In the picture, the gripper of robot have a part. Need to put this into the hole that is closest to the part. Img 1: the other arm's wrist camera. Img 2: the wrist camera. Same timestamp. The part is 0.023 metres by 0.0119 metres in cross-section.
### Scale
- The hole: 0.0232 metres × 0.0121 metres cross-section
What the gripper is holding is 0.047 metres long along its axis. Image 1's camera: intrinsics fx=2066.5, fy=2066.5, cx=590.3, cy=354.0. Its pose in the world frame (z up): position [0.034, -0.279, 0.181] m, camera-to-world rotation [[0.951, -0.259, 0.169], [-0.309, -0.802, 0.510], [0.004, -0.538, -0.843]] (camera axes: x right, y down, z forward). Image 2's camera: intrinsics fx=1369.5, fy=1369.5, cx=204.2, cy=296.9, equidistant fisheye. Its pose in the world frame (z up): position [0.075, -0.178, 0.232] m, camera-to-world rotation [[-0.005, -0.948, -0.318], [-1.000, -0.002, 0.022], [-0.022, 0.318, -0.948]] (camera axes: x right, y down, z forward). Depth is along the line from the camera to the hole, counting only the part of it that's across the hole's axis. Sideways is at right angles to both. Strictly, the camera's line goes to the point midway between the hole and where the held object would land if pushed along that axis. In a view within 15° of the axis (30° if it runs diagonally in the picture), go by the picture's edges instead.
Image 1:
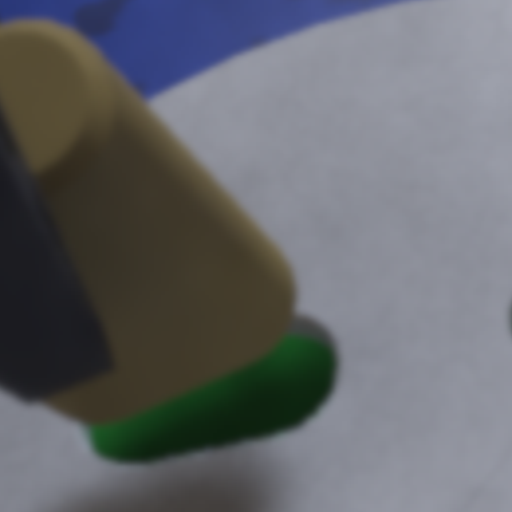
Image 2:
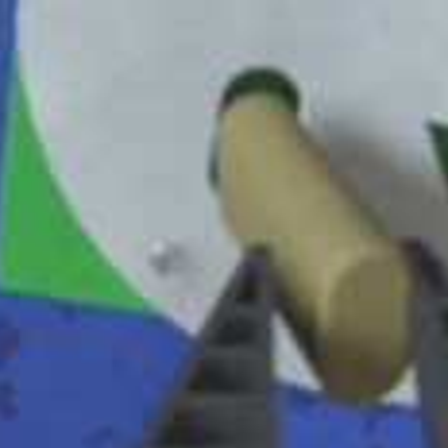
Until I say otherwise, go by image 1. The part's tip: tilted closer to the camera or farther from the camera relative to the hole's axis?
farther

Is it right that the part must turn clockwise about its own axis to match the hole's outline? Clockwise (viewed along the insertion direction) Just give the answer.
yes

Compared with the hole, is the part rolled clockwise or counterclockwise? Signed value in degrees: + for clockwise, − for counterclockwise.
-12

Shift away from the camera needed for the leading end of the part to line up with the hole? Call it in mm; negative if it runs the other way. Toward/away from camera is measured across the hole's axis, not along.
0

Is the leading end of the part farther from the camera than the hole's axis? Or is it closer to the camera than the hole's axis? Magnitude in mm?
0 mm
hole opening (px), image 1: [205, 387]
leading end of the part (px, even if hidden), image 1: [168, 329]
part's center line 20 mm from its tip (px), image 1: [83, 263]
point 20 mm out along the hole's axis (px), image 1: [125, 259]
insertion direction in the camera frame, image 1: [0.16, 0.51, 0.85]
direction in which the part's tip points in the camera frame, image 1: [0.11, 0.23, 0.97]
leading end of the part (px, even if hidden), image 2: [254, 164]
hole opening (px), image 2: [256, 140]
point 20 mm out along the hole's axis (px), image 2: [254, 192]
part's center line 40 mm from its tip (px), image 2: [349, 303]
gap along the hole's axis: 10 mm
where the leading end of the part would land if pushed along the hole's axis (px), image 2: [255, 140]
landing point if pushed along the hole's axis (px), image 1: [205, 387]

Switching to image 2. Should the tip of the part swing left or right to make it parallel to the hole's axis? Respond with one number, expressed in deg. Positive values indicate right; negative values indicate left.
18

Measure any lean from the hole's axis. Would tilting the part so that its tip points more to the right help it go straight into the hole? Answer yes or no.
yes

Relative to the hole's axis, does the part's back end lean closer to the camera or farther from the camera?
farther

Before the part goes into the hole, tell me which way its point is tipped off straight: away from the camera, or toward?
Toward

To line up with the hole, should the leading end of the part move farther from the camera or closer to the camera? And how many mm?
0 mm
